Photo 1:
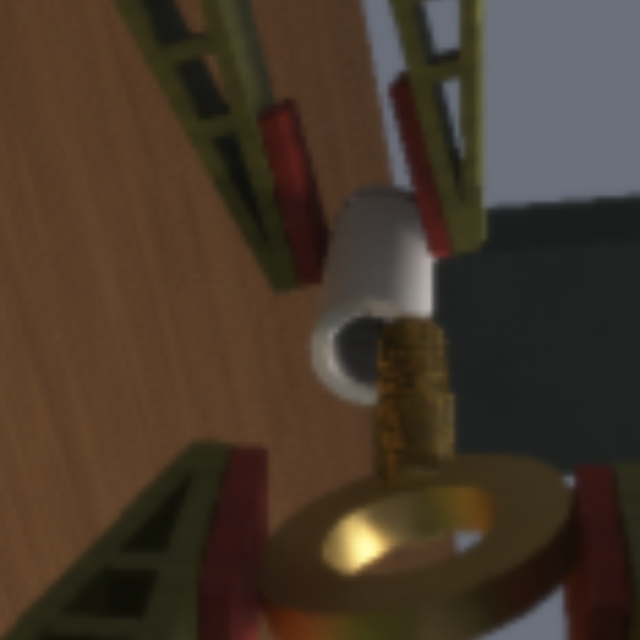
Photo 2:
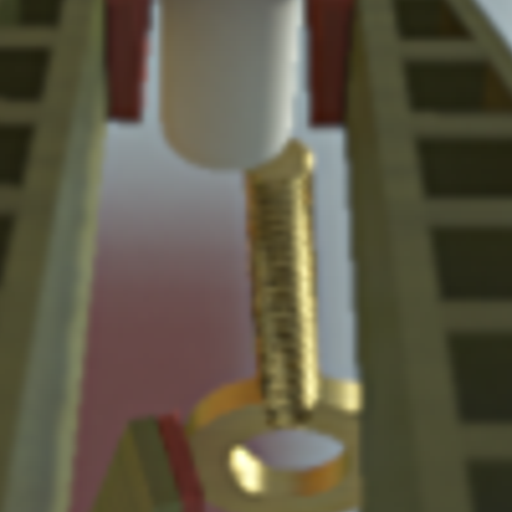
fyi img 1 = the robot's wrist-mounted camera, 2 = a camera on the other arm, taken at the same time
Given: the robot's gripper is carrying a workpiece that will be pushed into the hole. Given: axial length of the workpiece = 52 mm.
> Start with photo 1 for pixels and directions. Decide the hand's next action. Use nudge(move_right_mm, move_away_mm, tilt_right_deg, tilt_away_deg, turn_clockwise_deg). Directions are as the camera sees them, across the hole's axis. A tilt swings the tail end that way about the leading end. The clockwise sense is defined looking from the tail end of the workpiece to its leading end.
nudge(-3.7, 2.7, -2, 8, 0)
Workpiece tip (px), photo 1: (411, 344)
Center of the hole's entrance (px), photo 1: (369, 352)
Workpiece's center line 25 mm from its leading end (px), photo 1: (414, 456)
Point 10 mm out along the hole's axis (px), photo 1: (362, 407)
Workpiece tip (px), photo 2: (277, 157)
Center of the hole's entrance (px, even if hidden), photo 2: (225, 120)
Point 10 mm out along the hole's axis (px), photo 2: (223, 196)
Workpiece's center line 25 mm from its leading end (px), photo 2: (286, 350)
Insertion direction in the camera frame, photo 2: [0.03, -0.76, -0.65]
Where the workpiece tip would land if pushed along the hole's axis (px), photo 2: (279, 134)
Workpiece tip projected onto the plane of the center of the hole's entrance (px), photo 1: (412, 329)
